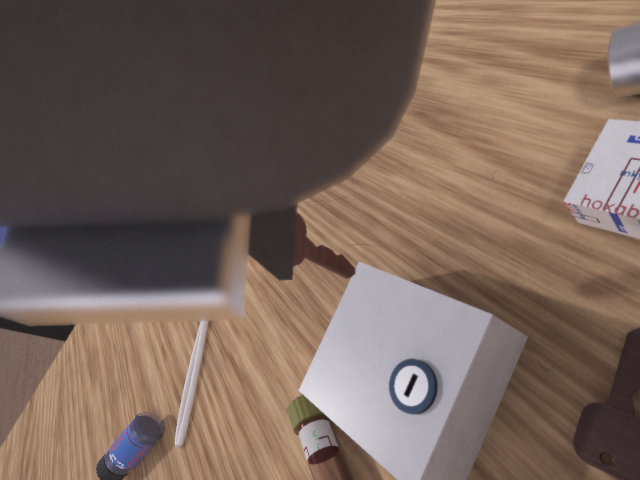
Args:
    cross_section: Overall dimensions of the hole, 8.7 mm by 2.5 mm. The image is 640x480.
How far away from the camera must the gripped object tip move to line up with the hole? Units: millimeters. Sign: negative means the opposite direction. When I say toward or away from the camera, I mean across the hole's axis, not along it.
-27.1

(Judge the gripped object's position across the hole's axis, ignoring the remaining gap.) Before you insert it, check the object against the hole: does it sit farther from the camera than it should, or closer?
Farther

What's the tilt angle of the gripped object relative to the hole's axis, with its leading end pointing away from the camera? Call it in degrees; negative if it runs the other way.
0

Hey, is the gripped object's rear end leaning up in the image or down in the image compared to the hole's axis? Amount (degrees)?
0°

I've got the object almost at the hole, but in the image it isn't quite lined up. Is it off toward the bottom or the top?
top

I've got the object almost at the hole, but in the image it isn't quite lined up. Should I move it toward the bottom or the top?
bottom

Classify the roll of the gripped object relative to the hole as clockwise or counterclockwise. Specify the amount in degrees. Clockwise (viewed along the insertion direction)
32° counterclockwise

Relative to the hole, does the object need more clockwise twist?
Yes.

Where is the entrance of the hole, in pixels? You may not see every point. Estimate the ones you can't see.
[410, 385]

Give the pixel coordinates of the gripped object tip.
[353, 271]

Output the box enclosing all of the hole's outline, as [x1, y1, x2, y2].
[403, 372, 418, 398]

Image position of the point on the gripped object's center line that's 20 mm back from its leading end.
[319, 253]

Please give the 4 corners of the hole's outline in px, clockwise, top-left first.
[413, 372], [418, 376], [408, 398], [403, 394]

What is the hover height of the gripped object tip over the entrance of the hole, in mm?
21.9

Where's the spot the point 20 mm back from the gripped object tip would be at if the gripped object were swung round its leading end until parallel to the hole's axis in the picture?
[318, 253]

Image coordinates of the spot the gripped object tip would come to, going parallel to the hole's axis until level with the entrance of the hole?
[385, 288]
